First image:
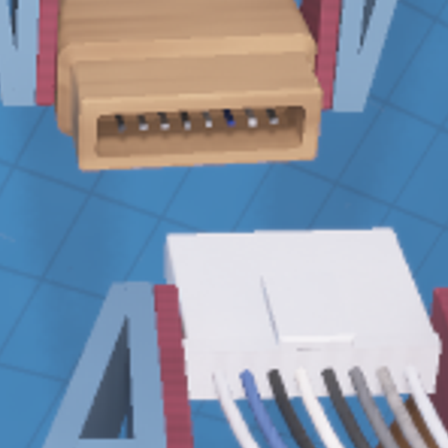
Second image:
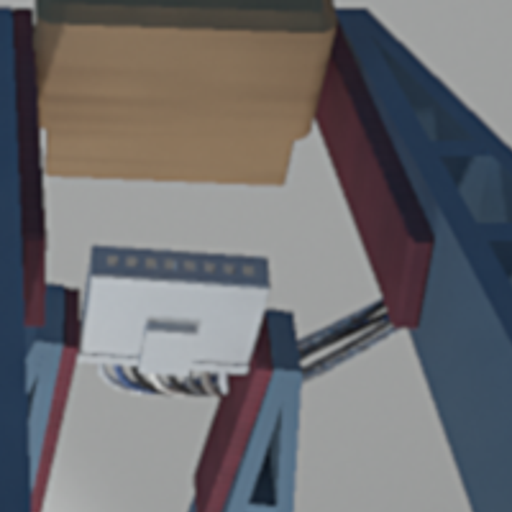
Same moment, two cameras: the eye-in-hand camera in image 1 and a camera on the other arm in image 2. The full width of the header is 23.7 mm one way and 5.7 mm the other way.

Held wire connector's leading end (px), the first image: (277, 250)
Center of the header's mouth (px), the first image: (200, 131)
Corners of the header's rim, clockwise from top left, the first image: (96, 114), (306, 105), (301, 148), (95, 158)
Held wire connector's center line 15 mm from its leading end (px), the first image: (304, 339)
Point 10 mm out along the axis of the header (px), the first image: (216, 179)
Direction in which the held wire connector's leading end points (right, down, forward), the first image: [-0.04, -0.55, 0.84]
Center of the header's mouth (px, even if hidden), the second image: (163, 151)
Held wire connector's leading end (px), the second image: (180, 265)
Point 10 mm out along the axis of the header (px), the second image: (157, 201)
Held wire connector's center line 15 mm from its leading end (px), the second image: (166, 329)
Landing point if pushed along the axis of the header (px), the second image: (197, 151)
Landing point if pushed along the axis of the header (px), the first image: (235, 131)
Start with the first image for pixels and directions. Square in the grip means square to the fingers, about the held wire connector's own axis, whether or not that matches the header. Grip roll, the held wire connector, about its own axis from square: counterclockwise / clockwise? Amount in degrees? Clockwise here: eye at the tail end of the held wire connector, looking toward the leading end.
0°
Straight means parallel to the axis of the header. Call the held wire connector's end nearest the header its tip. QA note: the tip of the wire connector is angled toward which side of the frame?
Right
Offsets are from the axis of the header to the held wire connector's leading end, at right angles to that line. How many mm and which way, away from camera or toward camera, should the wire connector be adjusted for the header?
1.4 mm toward the camera.
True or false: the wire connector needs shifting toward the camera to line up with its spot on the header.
True
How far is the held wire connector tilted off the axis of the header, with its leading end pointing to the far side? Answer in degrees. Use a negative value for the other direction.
2
